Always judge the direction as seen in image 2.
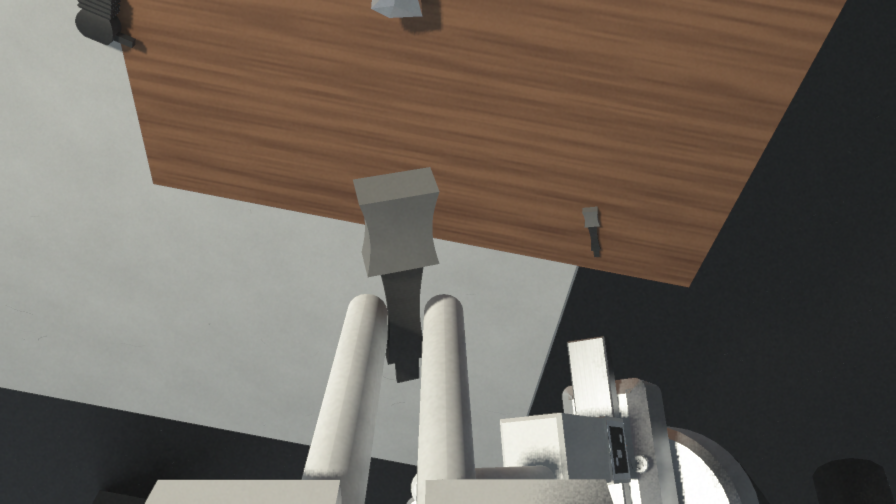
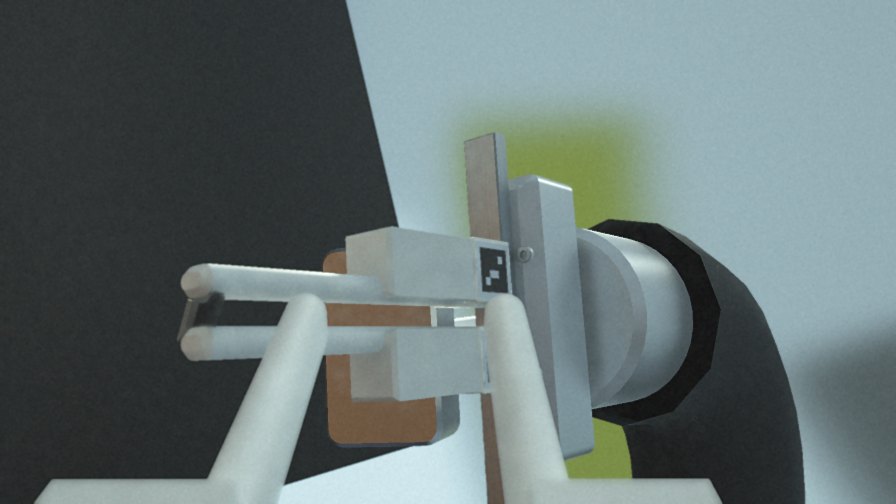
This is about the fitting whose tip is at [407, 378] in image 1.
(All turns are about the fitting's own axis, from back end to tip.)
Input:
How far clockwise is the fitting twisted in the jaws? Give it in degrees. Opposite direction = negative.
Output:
14
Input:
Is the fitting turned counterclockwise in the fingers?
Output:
No
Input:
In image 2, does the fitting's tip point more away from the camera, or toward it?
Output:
Toward
